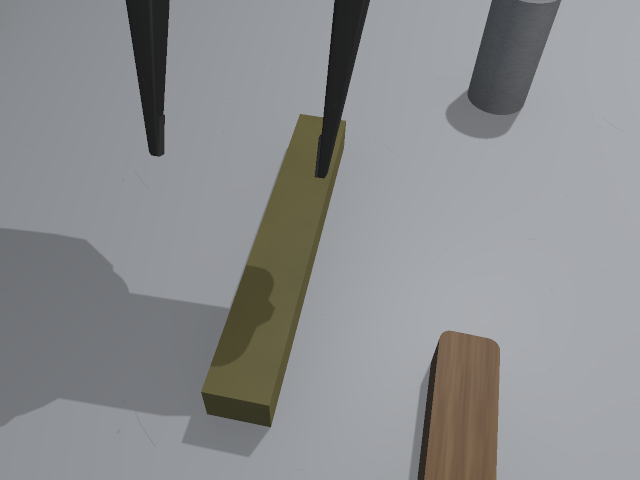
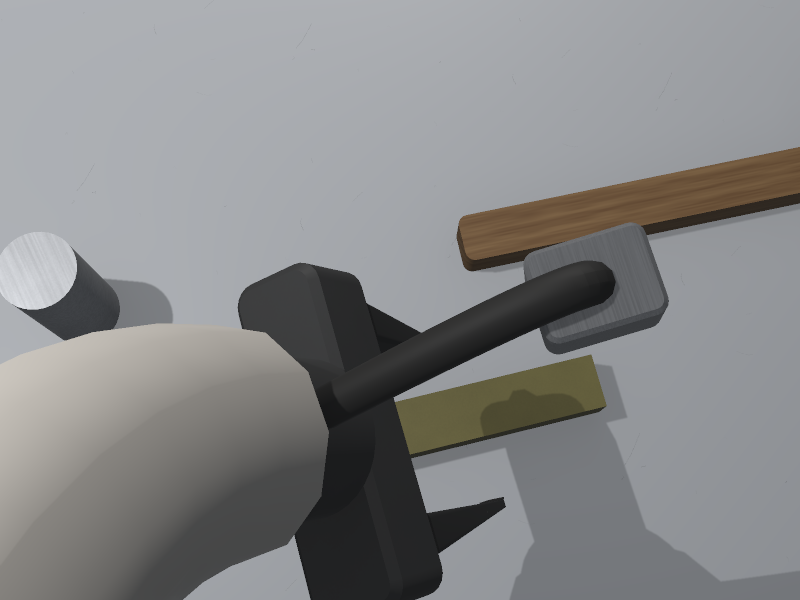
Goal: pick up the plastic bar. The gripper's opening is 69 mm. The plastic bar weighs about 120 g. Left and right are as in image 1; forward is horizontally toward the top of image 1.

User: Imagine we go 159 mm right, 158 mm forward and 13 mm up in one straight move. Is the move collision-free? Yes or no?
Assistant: Yes
